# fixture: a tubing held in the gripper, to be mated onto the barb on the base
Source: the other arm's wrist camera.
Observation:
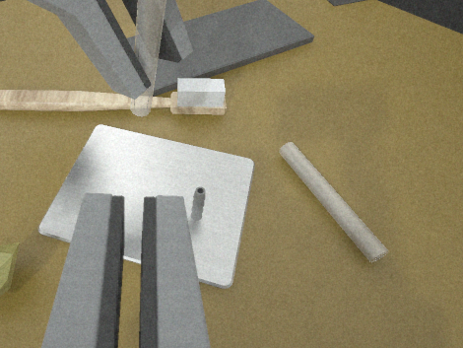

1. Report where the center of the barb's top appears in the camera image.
(200, 190)
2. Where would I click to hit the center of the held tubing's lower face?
(140, 109)
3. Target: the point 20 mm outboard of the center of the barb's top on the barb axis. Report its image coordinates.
(206, 153)
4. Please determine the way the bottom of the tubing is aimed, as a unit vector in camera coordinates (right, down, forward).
[-0.10, 0.51, 0.85]
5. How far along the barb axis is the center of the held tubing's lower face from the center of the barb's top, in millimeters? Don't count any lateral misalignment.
15.8 mm
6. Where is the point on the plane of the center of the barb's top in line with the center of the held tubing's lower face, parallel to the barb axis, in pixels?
(142, 139)
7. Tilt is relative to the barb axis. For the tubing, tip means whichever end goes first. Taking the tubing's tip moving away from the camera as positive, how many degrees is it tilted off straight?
6.2°
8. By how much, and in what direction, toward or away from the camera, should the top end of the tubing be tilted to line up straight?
6.2° away from the camera
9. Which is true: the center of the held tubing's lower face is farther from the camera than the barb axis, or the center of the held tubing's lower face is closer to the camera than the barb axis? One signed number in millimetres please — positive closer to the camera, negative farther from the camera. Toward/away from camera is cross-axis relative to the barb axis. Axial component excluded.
-22.3
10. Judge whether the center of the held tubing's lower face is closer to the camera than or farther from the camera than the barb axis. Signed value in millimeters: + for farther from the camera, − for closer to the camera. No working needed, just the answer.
+22.3
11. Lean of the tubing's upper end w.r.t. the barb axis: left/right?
Right
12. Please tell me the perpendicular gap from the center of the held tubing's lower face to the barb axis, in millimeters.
31.1 mm
